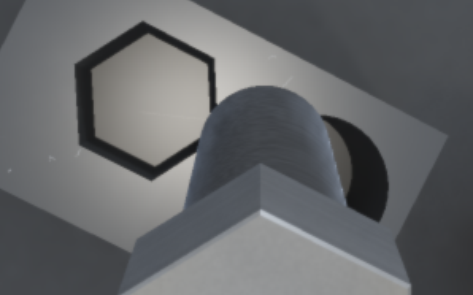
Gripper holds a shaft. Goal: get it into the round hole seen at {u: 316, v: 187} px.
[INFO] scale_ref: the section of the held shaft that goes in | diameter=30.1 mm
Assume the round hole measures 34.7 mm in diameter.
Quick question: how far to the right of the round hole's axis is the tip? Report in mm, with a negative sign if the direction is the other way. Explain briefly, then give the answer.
Tip at (264, 149), round hole at (316, 187)
Gap along the axis ≈ 5.8 mm
Pushed straight in, it lands at (262, 148)
Its miss has a component of 54.1 px to the left
Scale that way ≈ 4.22 px/mm
Offset = 54.1 / 4.22 = 12.8 mm
=> -12.8
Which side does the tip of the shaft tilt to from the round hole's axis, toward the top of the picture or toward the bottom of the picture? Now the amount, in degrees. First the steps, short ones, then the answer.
Tip at (264, 149)
50 mm back along its center line: (265, 209)
If it were straight, that would be at (285, 162)
The difference has a component of 47.5 px toward the bottom of the picture
At about 5.31 px/mm, that's 47.5 / 5.31 = 8.9 mm
Its rear end leans asin(8.9 / 50) = 10° that way, so its tip points toward the top of the picture
=> 10° up
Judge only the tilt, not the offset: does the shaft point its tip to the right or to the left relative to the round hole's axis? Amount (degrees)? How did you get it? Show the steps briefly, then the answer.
Tip at (264, 149)
50 mm back along its center line: (265, 209)
If it were straight, that would be at (285, 162)
The difference has a component of 19.8 px to the left
At about 5.3 px/mm, that's 19.8 / 5.3 = 3.7 mm
Its rear end leans asin(3.7 / 50) = 4° that way, so its tip points to the right
=> 4° right
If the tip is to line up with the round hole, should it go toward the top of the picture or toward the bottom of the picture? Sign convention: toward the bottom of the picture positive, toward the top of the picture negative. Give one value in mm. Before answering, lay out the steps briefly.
Tip at (264, 149), round hole at (316, 187)
Gap along the axis ≈ 5.8 mm
Pushed straight in, it lands at (262, 148)
Its miss has a component of 39.6 px toward the top of the picture
Scale that way ≈ 4.22 px/mm
Offset = 39.6 / 4.22 = 9.4 mm
=> 9.4
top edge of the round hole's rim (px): (316, 114)
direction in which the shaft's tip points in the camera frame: [-0.02, -0.23, 0.97]
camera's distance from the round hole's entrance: 27.4 cm
